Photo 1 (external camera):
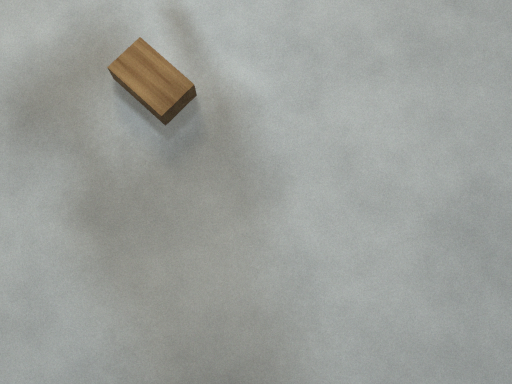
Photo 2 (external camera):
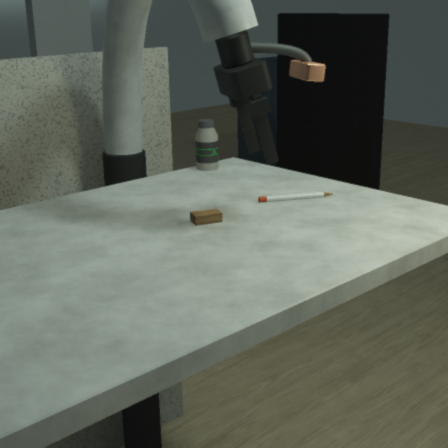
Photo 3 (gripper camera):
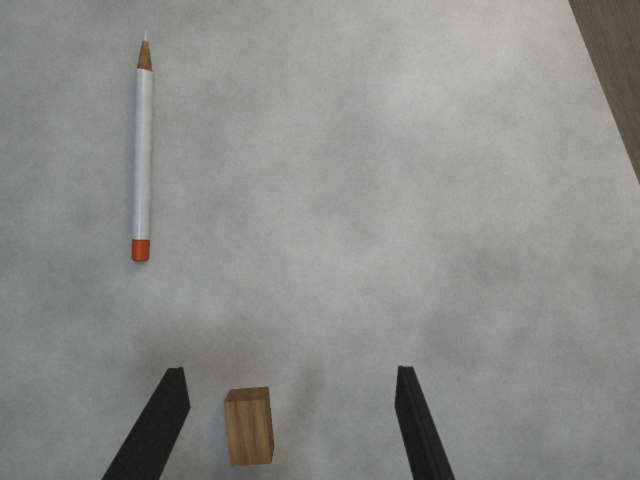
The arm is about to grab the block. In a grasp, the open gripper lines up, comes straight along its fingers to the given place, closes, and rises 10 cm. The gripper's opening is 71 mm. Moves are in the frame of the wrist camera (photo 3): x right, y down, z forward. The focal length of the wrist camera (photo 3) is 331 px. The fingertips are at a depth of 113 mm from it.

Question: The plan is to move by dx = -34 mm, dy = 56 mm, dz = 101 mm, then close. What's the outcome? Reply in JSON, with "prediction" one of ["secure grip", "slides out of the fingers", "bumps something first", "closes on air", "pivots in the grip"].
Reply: {"prediction": "secure grip"}

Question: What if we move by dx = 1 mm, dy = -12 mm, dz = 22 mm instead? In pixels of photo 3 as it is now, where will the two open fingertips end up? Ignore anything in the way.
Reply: (212, 333) and (386, 332)

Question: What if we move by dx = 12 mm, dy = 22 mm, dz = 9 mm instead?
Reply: (230, 437) and (423, 435)
